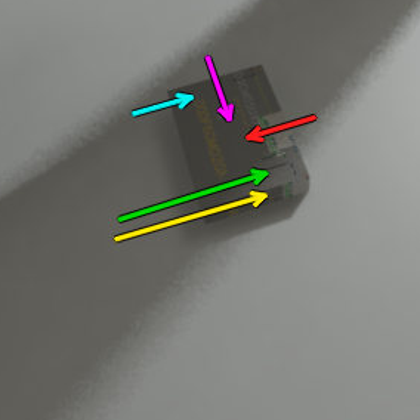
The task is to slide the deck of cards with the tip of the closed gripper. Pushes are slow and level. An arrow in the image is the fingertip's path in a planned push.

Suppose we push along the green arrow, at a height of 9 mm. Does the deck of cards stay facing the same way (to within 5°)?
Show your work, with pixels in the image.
The push goes from (120, 219) to (265, 173).
In the image, it goes mostly right.
The center of mass is at (235, 138).
The push's line passes below the center of mass.
Pushing right, below the center of mass, turns it counterclockwise.
Answer: No.
